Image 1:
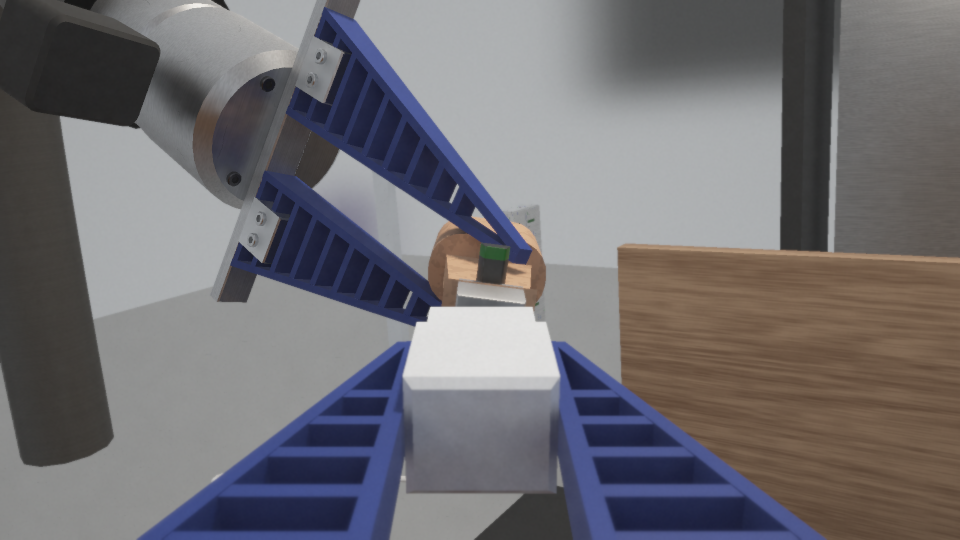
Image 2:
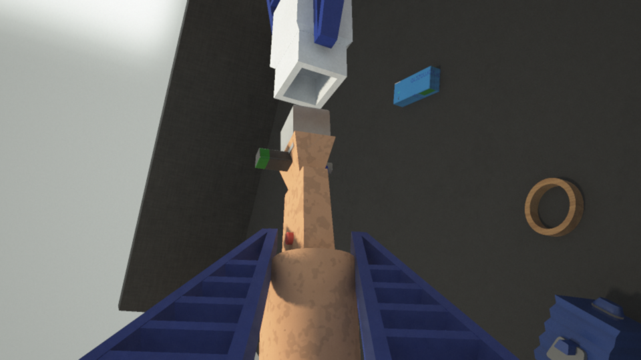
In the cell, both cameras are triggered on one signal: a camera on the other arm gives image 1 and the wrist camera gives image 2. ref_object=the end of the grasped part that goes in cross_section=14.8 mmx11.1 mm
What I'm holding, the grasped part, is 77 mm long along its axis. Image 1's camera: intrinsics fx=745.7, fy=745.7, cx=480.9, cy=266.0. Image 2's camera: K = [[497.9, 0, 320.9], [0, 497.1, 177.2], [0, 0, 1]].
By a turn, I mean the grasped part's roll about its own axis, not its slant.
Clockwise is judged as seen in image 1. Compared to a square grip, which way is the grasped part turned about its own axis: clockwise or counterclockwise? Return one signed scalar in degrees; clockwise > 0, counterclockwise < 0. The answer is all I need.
-16.5
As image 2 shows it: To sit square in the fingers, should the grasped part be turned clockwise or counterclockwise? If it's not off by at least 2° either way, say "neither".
counterclockwise
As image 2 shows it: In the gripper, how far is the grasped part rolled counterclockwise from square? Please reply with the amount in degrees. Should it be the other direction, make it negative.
-16.5
